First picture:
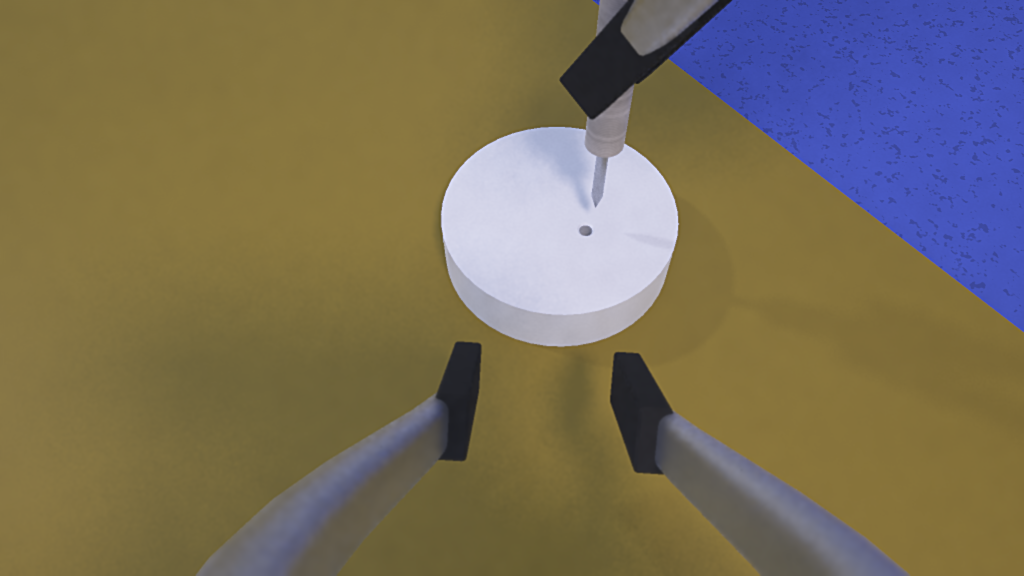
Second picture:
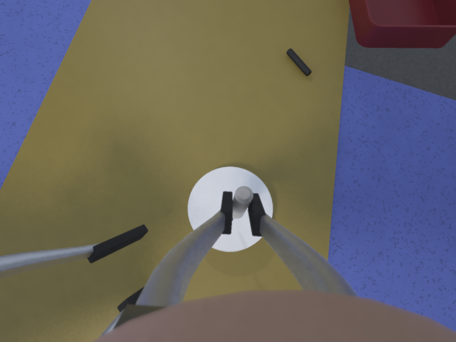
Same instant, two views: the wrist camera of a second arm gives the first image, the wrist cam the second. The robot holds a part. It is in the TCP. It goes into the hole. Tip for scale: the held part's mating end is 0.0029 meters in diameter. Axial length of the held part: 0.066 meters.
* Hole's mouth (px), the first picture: (585, 229)
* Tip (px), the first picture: (595, 206)
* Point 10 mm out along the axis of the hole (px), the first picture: (588, 205)
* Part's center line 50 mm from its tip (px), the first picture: (617, 47)
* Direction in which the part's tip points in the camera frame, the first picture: [0.00, 0.57, 0.82]
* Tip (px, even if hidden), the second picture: (234, 217)
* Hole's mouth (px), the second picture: (230, 218)
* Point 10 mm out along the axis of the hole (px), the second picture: (231, 216)
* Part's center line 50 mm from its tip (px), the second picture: (241, 201)
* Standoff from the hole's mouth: 8 mm
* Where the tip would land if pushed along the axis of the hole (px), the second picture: (234, 219)
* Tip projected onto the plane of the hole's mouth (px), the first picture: (593, 225)
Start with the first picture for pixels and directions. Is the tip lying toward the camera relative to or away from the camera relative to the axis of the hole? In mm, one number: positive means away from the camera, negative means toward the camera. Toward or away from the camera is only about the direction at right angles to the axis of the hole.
2
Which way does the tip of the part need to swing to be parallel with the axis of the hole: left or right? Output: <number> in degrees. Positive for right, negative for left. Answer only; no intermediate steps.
0
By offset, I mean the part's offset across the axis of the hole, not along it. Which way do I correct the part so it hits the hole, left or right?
left
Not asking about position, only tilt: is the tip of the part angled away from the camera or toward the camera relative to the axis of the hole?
Toward
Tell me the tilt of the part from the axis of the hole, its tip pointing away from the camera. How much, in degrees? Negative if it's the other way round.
-2
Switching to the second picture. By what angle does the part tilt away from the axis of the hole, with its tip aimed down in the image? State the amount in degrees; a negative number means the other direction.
1
